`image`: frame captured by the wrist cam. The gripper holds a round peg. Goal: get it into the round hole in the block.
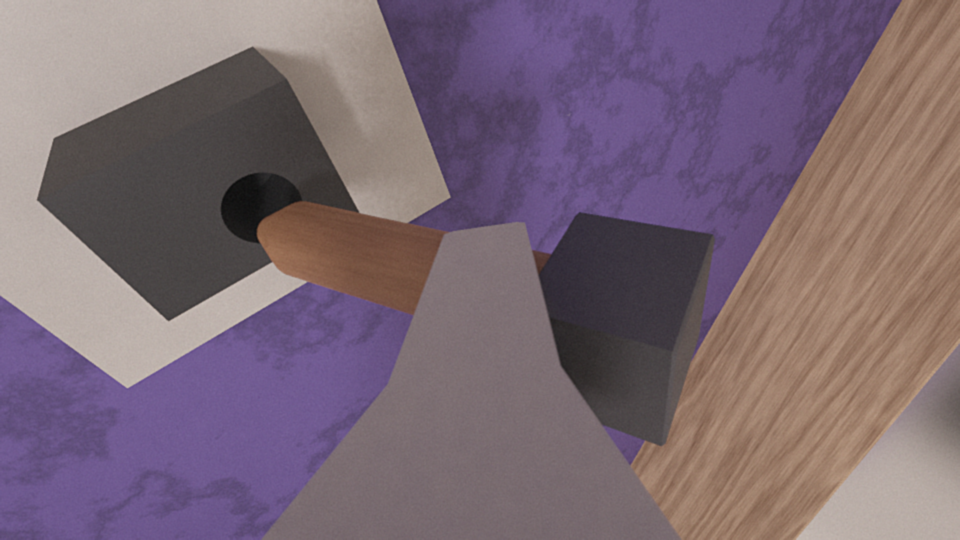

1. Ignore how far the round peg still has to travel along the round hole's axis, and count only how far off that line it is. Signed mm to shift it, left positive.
-0.8 mm
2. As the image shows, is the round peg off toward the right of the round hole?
No
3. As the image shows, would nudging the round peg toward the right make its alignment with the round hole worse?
No
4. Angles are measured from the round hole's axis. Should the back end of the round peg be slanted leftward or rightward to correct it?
It should be slanted leftward.
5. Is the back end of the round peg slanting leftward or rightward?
It slants rightward.
